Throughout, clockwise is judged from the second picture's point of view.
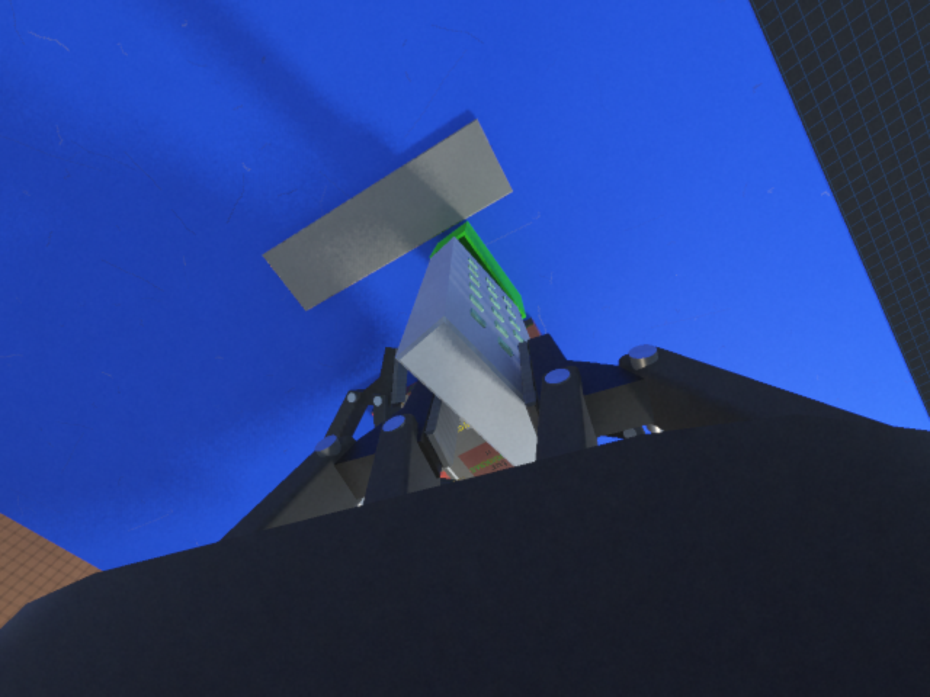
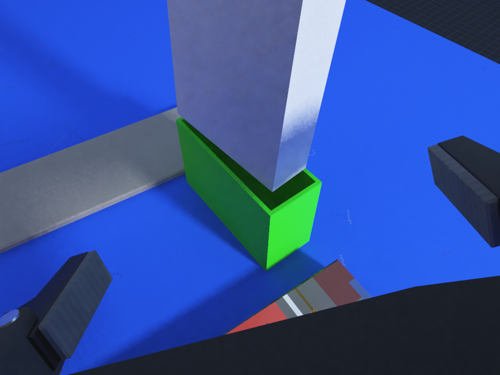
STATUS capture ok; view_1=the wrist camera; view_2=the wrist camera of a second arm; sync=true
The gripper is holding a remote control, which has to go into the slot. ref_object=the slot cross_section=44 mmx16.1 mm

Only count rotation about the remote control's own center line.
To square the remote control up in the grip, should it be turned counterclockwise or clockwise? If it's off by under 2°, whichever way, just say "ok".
clockwise
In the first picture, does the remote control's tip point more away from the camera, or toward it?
away
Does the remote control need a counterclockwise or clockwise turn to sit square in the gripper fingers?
clockwise
